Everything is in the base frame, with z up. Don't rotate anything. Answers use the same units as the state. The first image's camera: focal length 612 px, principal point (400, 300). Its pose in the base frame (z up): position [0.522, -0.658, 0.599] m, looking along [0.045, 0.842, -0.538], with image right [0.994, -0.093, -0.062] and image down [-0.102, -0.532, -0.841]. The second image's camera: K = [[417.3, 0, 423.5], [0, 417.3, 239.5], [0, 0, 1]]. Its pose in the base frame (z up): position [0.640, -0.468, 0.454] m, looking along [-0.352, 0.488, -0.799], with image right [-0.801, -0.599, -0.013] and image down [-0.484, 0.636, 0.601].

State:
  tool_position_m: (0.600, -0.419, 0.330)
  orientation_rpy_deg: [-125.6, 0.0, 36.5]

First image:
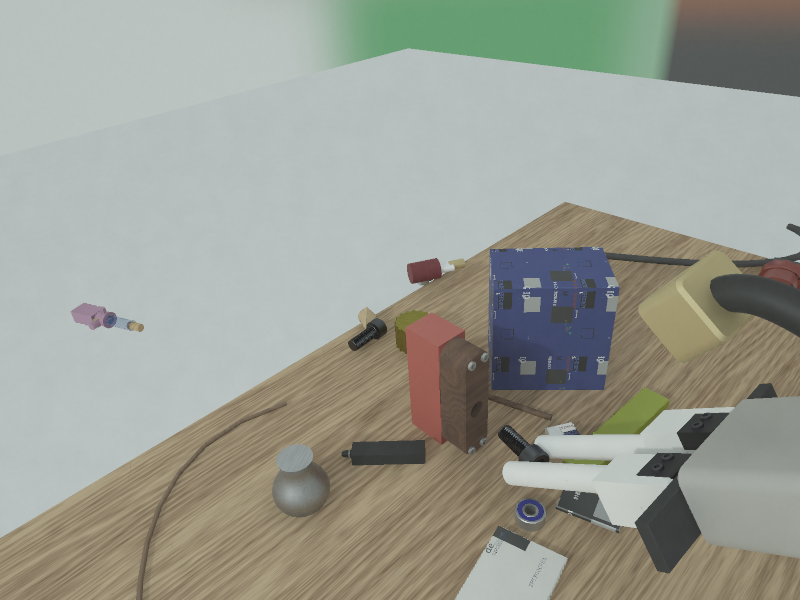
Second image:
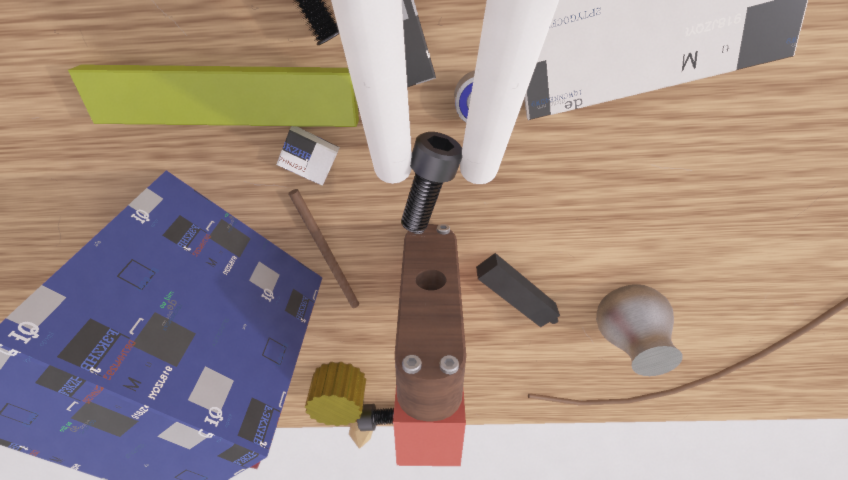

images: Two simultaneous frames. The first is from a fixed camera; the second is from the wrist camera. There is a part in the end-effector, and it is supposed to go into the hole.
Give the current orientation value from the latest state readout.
[-125.6, 0.0, 36.5]
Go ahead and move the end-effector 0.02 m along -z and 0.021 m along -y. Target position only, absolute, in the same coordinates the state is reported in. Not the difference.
(0.600, -0.440, 0.310)
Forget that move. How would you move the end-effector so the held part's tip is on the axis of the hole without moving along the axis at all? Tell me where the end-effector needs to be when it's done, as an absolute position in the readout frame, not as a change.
(0.595, -0.423, 0.341)
